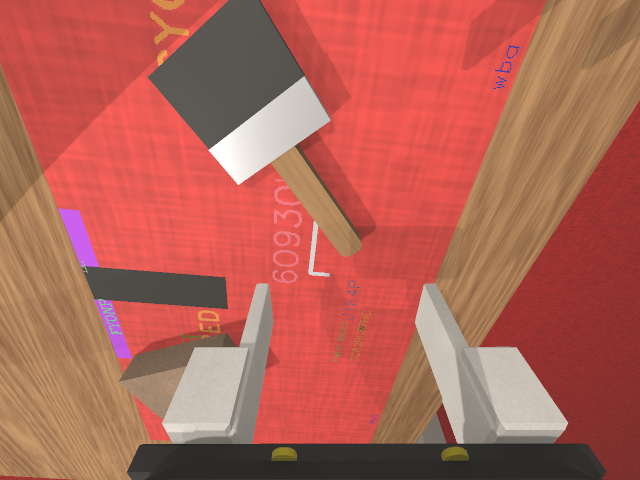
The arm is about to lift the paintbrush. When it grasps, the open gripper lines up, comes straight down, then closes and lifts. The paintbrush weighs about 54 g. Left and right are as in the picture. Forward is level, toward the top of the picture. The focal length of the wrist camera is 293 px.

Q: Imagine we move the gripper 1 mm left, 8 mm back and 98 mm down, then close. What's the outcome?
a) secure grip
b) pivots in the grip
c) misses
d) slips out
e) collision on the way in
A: a

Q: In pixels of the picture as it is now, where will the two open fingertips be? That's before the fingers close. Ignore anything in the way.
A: [290, 210] and [373, 210]

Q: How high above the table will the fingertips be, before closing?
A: 6 mm
